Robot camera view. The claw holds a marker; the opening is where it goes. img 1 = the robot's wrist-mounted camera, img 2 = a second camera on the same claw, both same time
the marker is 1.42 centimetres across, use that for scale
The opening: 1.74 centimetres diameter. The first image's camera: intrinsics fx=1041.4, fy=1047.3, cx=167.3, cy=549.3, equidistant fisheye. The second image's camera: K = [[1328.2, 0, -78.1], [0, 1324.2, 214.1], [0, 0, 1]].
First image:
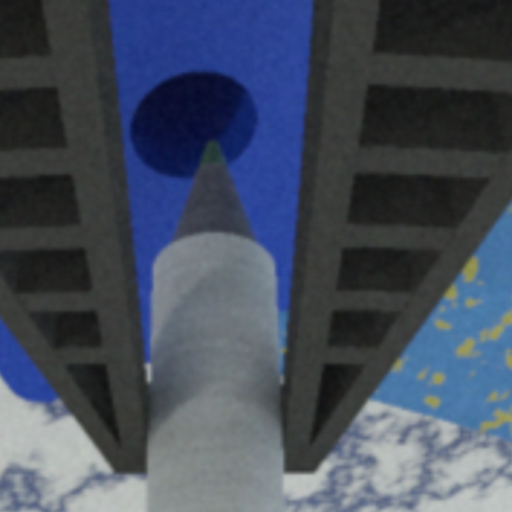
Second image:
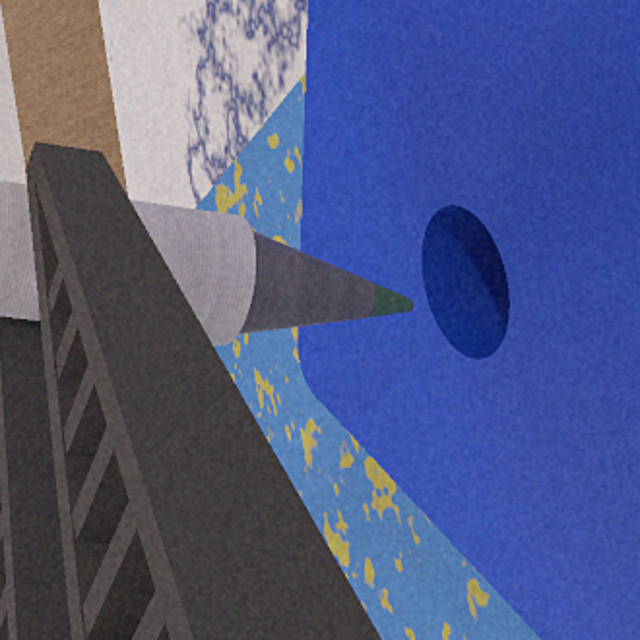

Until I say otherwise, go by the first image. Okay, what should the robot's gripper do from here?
Tilt the marker's rear end 15 deg right and 7 deg to the near side, pivoting on its leading end. Move the marker 1.3 mm left. Then guide it straight in.
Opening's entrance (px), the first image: [194, 126]
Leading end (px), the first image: [213, 144]
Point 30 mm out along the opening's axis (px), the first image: [251, 267]
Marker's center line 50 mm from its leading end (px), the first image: [215, 497]
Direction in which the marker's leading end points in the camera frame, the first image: [0.02, -0.92, 0.39]
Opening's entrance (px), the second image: [463, 282]
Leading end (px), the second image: [410, 305]
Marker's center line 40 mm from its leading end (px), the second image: [59, 256]
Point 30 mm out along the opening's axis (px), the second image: [207, 325]
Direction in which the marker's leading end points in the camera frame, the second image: [0.98, 0.14, 0.14]
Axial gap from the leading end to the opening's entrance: 6.7 mm
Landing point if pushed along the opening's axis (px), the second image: [466, 296]
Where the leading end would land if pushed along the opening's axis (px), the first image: [201, 117]
